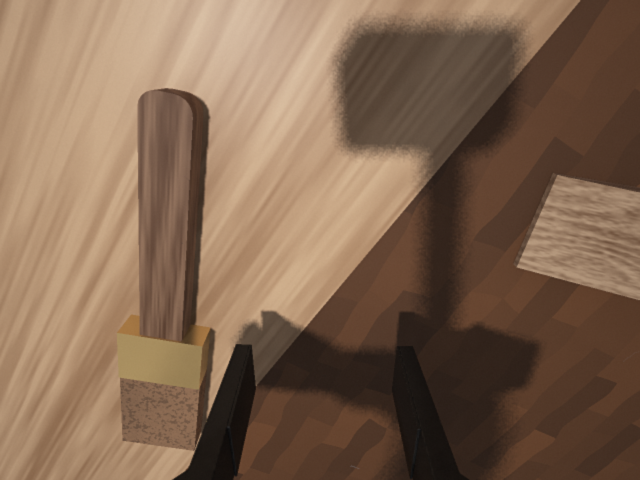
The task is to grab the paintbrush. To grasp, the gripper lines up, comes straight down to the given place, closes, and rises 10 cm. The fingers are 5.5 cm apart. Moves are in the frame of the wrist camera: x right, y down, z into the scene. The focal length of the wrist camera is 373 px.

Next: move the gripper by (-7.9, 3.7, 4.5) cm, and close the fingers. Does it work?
Yes

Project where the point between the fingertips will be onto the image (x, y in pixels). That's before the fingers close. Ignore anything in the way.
(169, 409)

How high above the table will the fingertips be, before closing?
0.4 cm

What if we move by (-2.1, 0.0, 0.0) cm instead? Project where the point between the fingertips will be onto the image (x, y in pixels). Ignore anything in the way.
(270, 367)

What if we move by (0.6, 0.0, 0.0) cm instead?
(339, 367)
